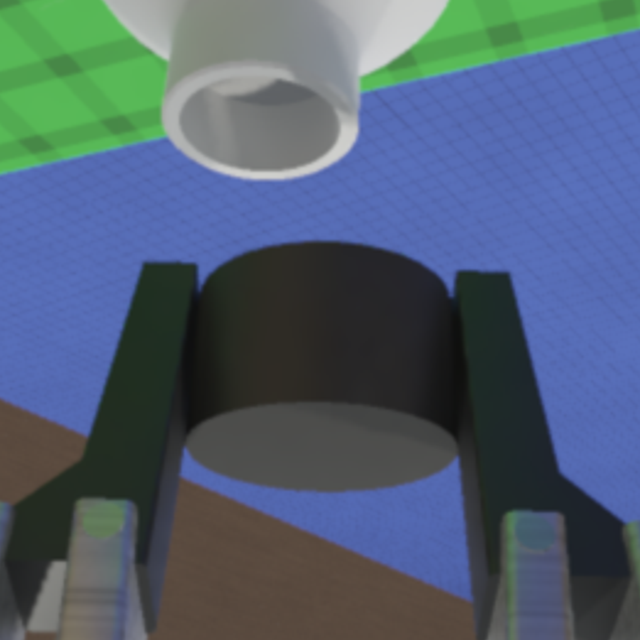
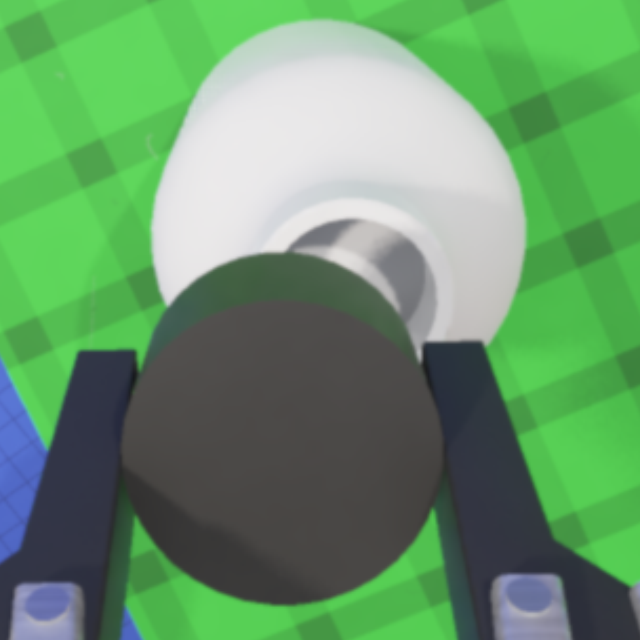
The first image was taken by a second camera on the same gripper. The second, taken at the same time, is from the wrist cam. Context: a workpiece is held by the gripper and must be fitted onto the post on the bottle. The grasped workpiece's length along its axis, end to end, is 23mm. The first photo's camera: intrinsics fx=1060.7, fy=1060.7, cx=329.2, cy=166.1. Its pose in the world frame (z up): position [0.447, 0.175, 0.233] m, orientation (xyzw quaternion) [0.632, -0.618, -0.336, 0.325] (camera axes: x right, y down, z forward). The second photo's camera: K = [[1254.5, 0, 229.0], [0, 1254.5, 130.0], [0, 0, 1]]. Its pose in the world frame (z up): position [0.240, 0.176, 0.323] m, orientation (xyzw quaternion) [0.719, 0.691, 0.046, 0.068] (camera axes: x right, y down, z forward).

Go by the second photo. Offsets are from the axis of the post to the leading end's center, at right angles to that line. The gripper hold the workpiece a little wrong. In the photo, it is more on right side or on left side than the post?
Left side
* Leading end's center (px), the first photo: (325, 301)
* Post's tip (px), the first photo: (260, 127)
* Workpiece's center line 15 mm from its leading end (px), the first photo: (323, 394)
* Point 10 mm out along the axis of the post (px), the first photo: (256, 175)
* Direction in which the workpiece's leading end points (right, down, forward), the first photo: [0.02, -0.83, 0.55]
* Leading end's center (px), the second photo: (280, 386)
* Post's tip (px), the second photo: (352, 301)
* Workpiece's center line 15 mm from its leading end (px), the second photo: (281, 428)
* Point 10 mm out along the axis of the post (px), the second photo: (356, 320)
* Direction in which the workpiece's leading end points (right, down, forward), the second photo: [0.03, -0.15, 0.99]
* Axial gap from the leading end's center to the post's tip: 33.6 mm
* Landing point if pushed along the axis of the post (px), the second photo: (278, 311)
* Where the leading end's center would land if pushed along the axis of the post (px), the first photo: (330, 123)
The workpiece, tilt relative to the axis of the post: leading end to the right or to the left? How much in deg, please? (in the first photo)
0°
